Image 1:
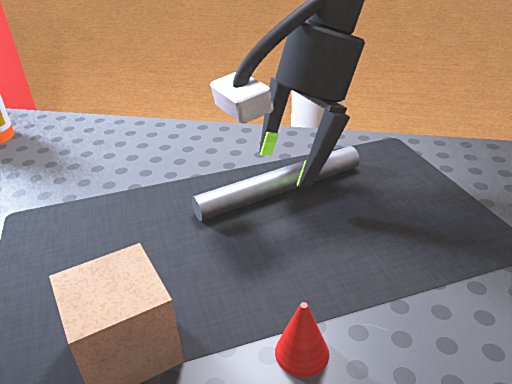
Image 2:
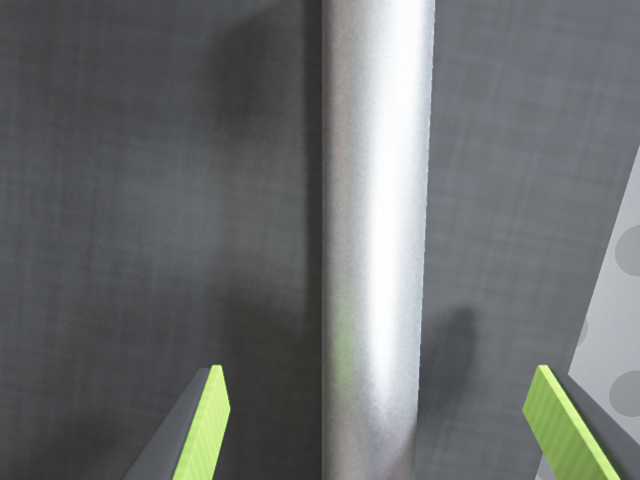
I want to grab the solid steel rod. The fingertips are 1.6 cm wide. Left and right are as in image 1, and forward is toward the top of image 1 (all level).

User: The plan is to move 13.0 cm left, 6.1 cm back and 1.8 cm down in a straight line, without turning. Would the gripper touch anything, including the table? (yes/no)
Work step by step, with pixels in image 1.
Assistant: Path of the gripper's tip: (283, 169) to (158, 220)
Height above the table: 2.7 cm to 0.8 cm
Nothing is in the way.
Answer: no
